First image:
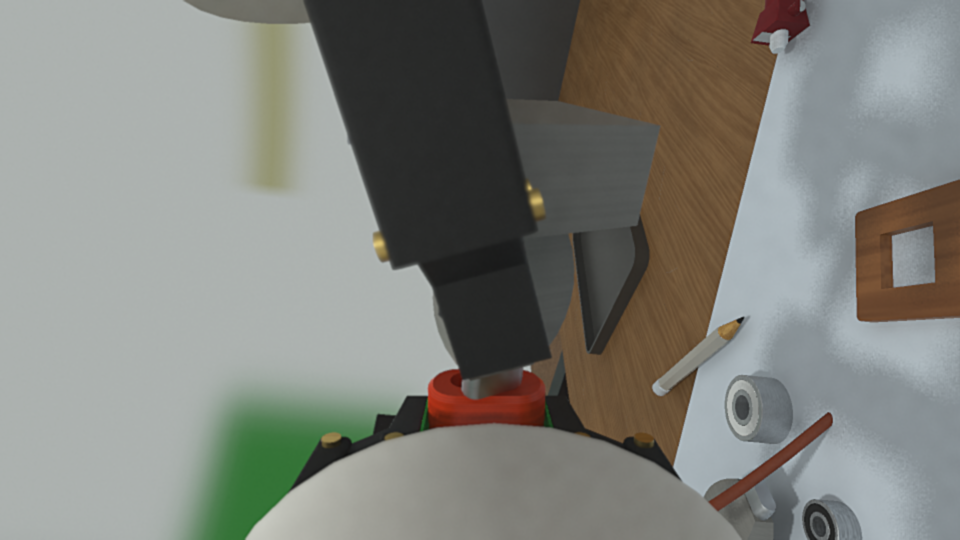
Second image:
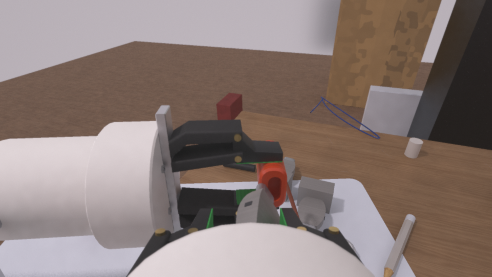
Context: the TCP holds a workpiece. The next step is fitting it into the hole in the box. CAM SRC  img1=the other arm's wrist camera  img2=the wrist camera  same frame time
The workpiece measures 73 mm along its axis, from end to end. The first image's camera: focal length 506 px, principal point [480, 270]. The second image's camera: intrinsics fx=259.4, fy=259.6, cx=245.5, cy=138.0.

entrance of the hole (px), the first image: [485, 379]
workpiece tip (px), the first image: [491, 387]
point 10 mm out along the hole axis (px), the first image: [485, 347]
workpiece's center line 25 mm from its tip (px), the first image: [502, 306]
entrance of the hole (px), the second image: [274, 189]
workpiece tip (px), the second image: [265, 192]
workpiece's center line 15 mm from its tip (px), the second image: [263, 209]
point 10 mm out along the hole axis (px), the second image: [276, 199]
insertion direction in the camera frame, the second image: [0.00, -0.43, 0.90]
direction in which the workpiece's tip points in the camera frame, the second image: [0.14, -0.51, 0.85]
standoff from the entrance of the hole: 1.1 mm
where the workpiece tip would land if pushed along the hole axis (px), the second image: [265, 191]
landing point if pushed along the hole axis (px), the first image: [491, 390]
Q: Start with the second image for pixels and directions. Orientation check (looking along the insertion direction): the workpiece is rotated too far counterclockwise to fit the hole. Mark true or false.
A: True
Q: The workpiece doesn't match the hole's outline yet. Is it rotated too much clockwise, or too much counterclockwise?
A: It's rotated too much counterclockwise.
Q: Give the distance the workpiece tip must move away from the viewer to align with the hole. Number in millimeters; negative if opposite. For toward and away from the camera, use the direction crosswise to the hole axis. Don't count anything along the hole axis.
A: -0.6
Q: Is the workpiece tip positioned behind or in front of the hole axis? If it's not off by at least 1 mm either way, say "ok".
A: ok
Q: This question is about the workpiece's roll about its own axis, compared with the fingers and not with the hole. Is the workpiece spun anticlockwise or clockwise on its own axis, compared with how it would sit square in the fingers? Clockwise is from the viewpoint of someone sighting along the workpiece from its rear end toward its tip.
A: anticlockwise
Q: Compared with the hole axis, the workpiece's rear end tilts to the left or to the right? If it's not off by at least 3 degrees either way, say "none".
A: left
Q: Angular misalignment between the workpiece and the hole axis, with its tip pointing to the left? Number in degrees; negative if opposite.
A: -9
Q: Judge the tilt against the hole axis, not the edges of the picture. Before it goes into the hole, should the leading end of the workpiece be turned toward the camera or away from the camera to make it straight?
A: away
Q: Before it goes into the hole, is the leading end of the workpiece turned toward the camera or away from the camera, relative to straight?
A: toward
